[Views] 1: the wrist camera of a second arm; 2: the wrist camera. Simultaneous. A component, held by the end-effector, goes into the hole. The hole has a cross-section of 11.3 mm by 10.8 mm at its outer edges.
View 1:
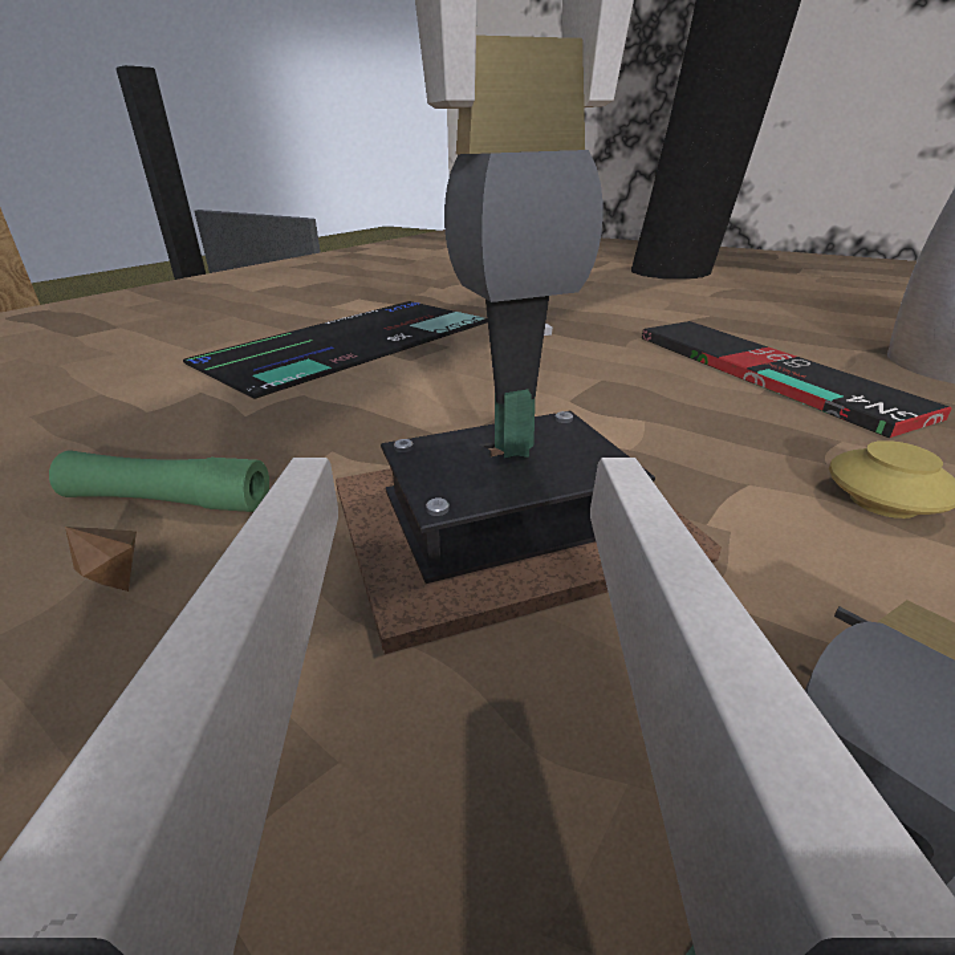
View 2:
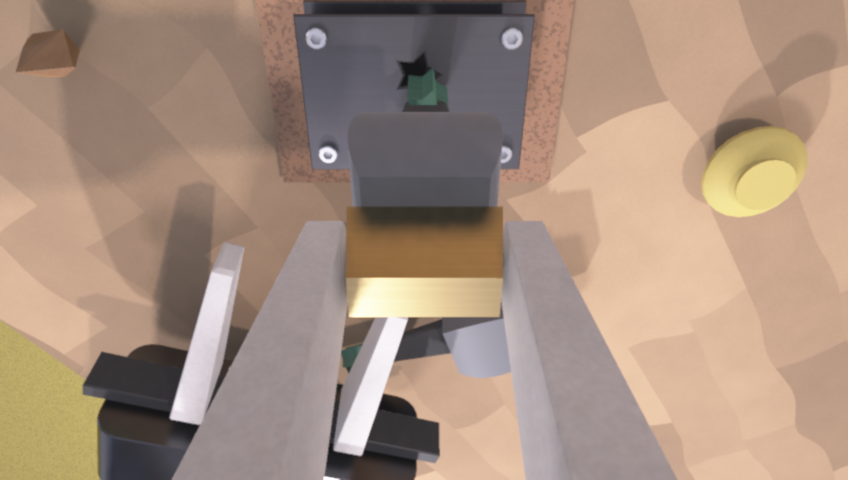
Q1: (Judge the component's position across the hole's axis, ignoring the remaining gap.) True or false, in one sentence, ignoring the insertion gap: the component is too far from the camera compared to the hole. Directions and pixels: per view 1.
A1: False, it is not too far from the camera.
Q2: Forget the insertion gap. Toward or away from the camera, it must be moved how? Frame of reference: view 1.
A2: Away from the camera
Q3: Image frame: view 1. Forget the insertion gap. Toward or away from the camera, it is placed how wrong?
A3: Too much toward the camera
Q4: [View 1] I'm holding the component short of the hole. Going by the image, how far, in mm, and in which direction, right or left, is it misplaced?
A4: 3 mm, right
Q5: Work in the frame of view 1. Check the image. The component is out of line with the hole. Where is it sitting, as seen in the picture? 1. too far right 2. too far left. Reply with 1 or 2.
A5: 1
